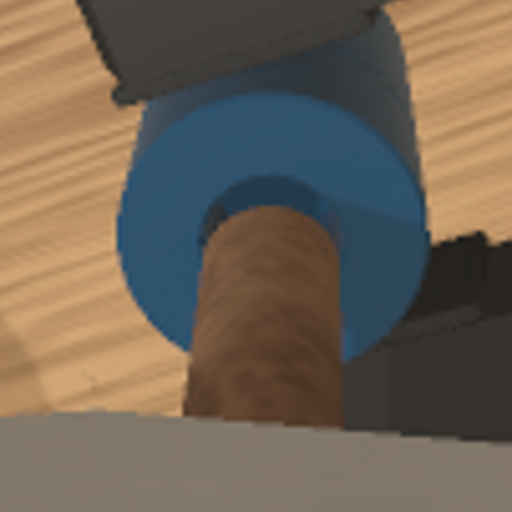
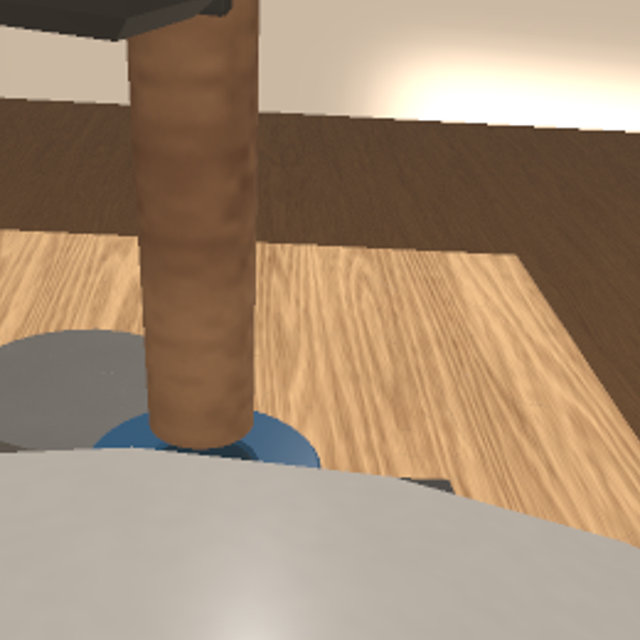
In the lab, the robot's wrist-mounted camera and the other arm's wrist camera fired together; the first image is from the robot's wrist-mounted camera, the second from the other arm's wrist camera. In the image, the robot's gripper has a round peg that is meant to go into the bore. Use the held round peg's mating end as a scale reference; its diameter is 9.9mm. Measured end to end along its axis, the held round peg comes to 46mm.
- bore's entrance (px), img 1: [273, 243]
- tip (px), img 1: [271, 269]
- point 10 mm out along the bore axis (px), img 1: [270, 300]
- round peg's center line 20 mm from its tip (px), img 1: [263, 401]
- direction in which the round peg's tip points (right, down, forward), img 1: [-0.01, -0.46, 0.89]
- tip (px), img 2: [201, 420]
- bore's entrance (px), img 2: [201, 462]
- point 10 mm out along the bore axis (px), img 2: [200, 372]
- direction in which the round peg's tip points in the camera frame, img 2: [-0.01, 0.84, 0.54]
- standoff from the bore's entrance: 5 mm
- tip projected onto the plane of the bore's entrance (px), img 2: [202, 462]
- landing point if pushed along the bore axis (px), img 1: [272, 242]
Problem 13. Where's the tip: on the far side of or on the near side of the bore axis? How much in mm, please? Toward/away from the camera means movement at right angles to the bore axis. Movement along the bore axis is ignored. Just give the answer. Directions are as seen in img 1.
0 mm
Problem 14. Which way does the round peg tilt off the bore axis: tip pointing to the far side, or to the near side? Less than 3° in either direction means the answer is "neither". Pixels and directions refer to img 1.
neither
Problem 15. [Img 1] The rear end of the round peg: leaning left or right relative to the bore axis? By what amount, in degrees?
0°
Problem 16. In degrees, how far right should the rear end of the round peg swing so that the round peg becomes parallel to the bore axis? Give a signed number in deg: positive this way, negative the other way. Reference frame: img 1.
0
